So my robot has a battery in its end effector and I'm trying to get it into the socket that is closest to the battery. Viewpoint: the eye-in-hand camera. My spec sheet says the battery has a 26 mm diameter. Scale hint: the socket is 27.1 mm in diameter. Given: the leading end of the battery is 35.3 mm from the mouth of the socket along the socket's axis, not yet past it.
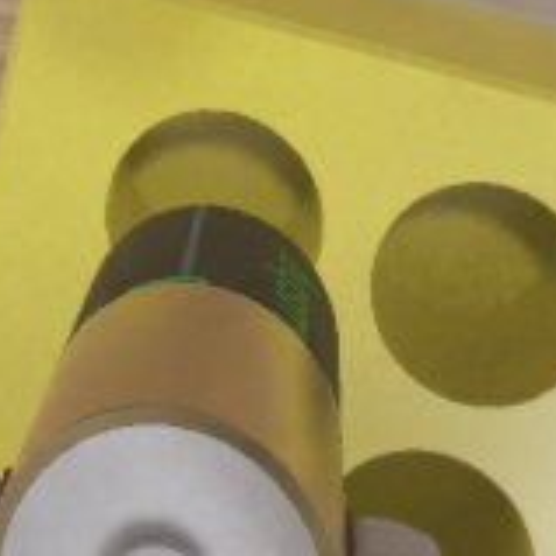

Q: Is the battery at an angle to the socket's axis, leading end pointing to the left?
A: no

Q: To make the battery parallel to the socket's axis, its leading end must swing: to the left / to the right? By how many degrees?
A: 2° left

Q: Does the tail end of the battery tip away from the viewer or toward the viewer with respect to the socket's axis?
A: toward

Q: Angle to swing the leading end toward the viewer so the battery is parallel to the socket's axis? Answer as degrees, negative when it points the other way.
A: 6

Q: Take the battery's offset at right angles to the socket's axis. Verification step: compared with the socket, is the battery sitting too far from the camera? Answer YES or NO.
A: NO

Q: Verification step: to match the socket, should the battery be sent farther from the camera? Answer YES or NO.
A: YES

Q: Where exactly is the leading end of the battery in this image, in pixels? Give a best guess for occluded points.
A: (209, 337)

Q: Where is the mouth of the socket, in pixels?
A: (213, 219)

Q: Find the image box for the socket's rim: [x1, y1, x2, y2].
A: [105, 110, 323, 329]

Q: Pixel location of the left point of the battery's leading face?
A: (84, 315)

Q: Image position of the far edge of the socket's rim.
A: (203, 328)

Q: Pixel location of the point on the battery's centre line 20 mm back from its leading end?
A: (194, 421)

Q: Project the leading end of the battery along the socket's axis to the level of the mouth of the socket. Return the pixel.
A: (222, 198)

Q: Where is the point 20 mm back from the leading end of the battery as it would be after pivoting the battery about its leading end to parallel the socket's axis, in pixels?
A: (199, 447)
